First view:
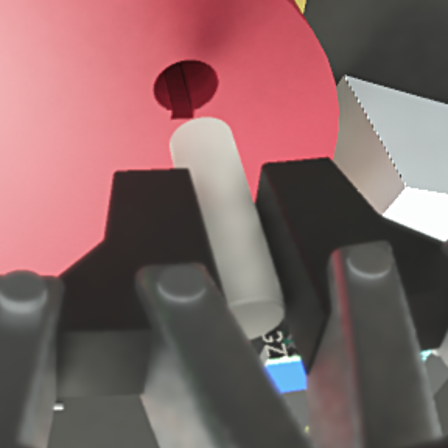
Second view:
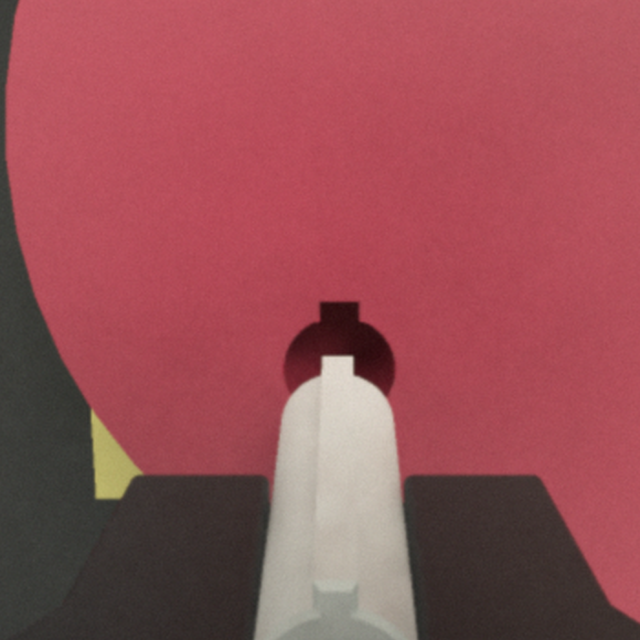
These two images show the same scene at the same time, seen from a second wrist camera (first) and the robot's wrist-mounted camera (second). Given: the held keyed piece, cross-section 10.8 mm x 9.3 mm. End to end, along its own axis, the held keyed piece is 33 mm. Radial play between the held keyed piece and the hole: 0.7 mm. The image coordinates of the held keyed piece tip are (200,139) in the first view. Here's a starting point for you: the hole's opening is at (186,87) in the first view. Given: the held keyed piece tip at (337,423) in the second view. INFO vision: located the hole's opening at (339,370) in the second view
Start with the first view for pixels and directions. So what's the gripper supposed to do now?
It's lined up and straight, so slide it straight in.
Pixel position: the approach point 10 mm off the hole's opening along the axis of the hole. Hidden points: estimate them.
(197,126)
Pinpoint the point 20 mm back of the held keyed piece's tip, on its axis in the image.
(227,241)
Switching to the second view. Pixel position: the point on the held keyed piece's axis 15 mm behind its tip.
(336,516)
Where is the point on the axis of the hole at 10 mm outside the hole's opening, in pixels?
(339,415)
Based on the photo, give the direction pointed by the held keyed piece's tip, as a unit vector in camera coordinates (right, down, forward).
[0.00, -0.25, 0.97]
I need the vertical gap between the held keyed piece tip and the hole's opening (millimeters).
12.5
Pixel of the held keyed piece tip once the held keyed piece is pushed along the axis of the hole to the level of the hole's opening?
(338,366)
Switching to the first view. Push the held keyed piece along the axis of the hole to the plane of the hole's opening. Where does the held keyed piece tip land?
(186,88)
